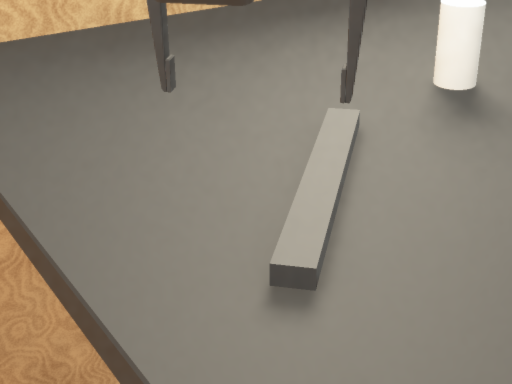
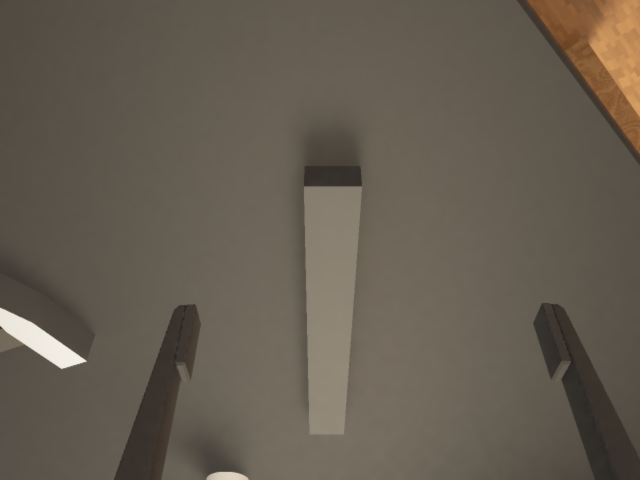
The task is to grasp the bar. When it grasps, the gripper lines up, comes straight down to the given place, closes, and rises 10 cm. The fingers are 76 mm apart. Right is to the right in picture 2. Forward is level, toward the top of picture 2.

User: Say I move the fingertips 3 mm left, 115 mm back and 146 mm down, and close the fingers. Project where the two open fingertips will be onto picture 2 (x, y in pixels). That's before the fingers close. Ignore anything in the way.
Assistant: [265, 225] and [403, 224]

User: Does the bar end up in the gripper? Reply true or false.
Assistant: true

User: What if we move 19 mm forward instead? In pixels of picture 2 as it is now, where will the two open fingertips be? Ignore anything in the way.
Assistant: [184, 257] and [561, 256]

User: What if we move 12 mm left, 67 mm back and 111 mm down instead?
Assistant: [231, 204] and [402, 203]

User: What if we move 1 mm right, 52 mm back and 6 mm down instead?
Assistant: [232, 403] and [488, 403]
